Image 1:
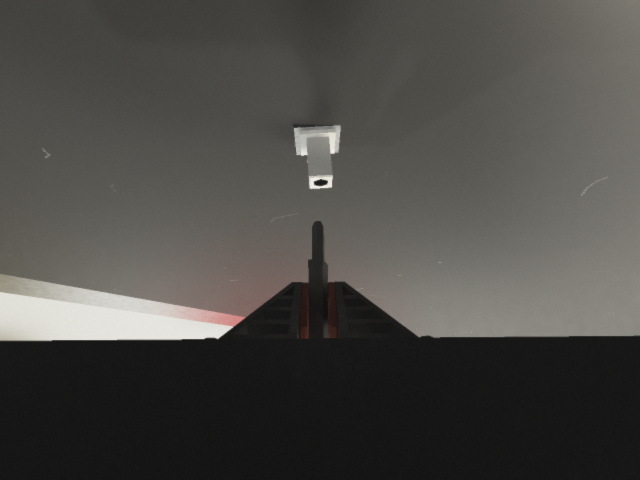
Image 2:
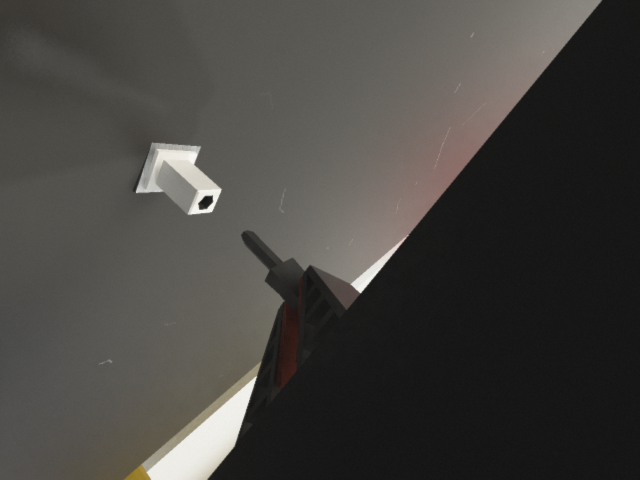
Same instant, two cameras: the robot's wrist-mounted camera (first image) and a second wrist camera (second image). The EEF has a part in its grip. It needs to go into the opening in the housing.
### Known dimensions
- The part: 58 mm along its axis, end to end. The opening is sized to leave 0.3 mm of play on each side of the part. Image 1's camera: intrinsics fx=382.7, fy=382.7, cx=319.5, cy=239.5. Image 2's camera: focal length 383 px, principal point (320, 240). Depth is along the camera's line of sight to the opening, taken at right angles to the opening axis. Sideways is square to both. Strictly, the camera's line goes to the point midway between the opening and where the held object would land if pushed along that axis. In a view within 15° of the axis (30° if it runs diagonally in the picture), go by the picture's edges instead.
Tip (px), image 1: (318, 222)
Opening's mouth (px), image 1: (320, 182)
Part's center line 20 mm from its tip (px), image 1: (318, 286)
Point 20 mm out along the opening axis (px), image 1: (325, 244)
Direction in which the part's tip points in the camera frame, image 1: [-0.01, -0.94, 0.34]
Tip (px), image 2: (244, 233)
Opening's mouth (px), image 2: (205, 202)
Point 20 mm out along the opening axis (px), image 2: (260, 252)
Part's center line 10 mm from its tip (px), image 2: (270, 260)
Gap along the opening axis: 11.4 mm
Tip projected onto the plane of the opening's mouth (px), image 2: (215, 206)
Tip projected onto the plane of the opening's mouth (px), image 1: (315, 189)

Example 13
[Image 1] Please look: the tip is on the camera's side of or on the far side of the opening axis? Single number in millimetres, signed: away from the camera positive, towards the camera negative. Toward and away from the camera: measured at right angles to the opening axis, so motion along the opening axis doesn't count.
+3.9

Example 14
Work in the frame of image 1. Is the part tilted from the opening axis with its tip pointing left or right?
Right

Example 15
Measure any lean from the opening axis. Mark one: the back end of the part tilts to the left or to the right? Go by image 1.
left

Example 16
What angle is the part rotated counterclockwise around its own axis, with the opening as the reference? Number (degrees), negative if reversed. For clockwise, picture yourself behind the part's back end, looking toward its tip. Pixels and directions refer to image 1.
+13

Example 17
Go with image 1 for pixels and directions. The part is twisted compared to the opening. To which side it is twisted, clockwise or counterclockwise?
Counterclockwise
